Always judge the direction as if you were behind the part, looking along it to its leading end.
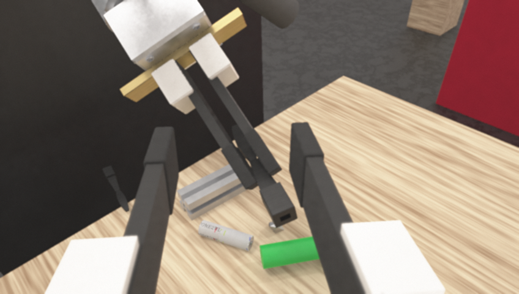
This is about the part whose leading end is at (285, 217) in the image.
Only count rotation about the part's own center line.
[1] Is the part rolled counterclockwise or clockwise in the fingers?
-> counterclockwise
